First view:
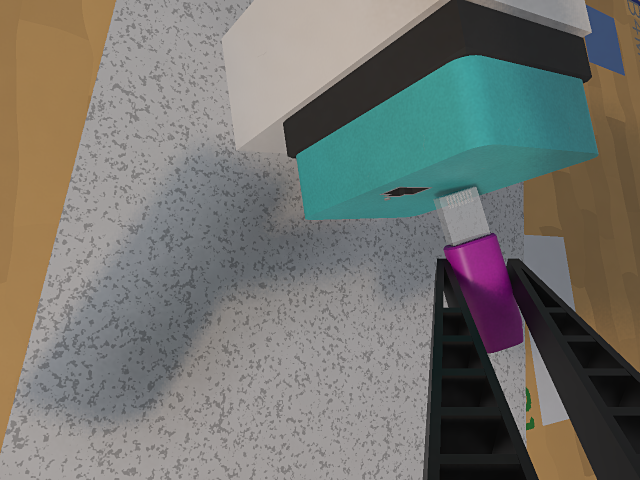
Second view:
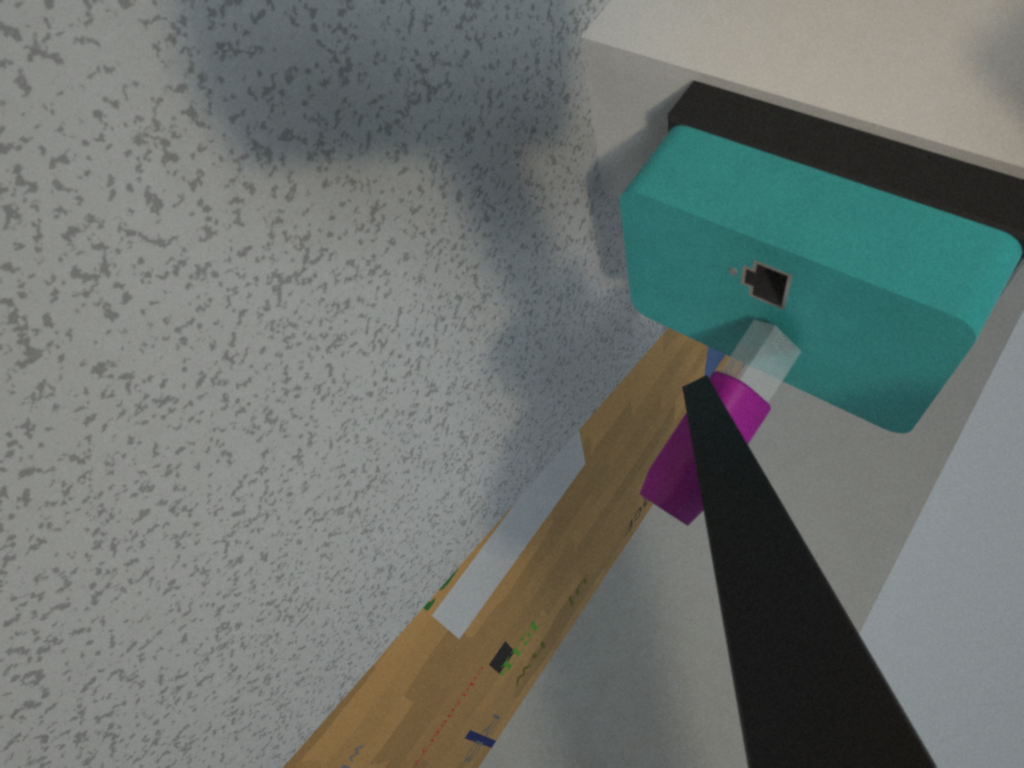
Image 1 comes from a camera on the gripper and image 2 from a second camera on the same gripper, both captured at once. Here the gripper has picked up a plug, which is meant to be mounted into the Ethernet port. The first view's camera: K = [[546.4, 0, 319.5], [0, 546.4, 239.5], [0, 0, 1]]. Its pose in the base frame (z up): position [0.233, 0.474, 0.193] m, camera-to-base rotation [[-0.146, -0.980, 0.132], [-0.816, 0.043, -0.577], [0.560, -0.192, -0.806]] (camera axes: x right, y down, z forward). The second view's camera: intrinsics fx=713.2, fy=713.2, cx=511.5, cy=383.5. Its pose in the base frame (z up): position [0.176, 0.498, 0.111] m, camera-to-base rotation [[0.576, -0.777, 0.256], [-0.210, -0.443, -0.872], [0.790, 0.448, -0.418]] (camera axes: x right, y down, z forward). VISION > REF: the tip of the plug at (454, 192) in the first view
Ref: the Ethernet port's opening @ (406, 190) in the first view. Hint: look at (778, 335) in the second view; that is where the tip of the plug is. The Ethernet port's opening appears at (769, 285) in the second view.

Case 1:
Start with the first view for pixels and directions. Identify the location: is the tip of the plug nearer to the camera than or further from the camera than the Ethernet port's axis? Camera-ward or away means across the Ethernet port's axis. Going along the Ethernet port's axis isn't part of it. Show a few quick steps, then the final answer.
The first view: tip at (454, 192), Ethernet port at (406, 190)
The second view: tip at (778, 335), Ethernet port at (769, 285)
Let g be the gap along the axis, d the offset away from the first view's camera, and s the offset to the right in the first view
s ≈ 13.5 mm
In the first view it looks 3.0 mm out along the axis: 0.98 g + 0.19 d - 0.01 s = 3.0
In the second view it looks 7.8 mm across the axis (right is positive): -0.5 d + 0.87 s = 7.8
Solving: g = 1.7 mm, d = 7.9 mm
Final answer: Further
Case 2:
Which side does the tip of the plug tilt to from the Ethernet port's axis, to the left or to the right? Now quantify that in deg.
7° left
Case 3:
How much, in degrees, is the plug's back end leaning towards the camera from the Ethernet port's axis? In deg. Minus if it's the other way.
-13
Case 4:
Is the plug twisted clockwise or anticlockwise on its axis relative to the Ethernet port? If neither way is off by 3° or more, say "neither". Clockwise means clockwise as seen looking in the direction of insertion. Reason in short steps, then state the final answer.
Across its tip, its midline runs from (435, 198) to (472, 186)
Matched to the Ethernet port, that would run from (442, 197) to (465, 188)
So it's rolled about 34° anticlockwise
Final answer: Anticlockwise
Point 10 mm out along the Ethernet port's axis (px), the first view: (412, 224)
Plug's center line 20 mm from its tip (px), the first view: (473, 255)
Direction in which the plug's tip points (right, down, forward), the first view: [-0.31, -0.95, -0.06]
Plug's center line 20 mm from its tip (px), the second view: (731, 406)
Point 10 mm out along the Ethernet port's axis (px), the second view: (746, 320)
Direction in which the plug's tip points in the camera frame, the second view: [0.55, -0.83, 0.01]
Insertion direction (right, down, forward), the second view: [0.58, -0.78, 0.26]
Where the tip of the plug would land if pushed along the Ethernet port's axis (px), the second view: (781, 329)
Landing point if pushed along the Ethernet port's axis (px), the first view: (453, 187)
